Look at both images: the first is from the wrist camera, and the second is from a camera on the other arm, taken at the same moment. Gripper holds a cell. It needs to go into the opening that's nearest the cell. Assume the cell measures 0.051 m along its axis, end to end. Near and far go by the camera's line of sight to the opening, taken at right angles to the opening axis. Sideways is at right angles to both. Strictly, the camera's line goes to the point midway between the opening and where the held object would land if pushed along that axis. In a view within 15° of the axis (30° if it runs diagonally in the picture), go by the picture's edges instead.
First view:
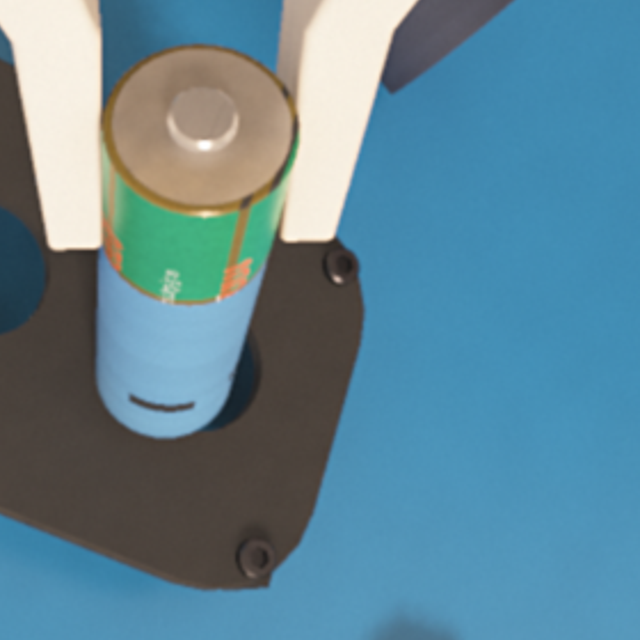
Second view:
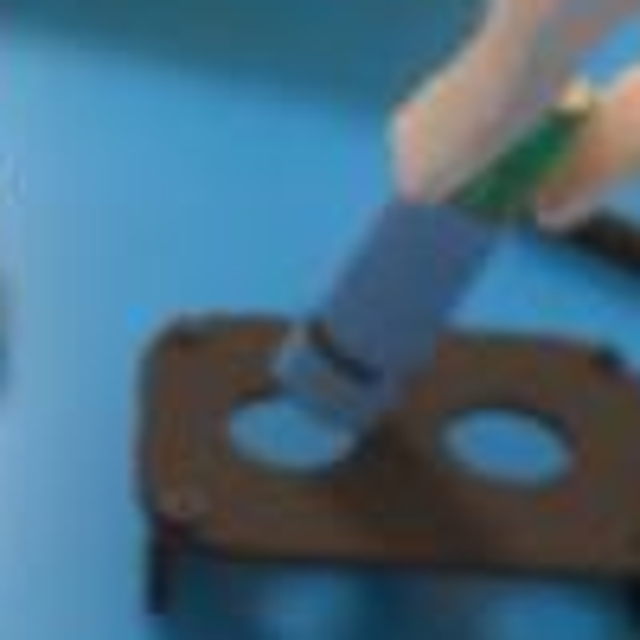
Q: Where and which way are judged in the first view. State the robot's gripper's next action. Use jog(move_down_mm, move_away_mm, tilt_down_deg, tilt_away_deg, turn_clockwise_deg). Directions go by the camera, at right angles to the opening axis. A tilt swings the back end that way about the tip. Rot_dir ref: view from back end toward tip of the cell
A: jog(0.4, 5.6, 17, 12, 0)
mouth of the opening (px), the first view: (197, 361)
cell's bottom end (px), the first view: (163, 374)
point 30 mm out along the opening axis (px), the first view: (333, 297)
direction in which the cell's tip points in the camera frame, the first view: [0.01, 0.38, 0.92]
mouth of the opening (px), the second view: (291, 426)
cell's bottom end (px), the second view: (327, 391)
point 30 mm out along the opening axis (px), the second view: (319, 211)
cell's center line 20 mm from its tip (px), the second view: (407, 271)
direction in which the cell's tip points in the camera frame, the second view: [-0.41, 0.69, 0.60]
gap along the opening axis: 3 mm
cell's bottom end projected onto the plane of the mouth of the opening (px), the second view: (324, 408)
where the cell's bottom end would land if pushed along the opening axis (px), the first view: (154, 378)
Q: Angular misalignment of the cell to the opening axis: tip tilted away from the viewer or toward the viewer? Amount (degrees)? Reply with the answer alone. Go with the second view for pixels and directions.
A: away, 1 degree
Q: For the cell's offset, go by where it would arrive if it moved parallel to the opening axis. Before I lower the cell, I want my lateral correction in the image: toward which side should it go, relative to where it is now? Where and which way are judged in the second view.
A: The left.
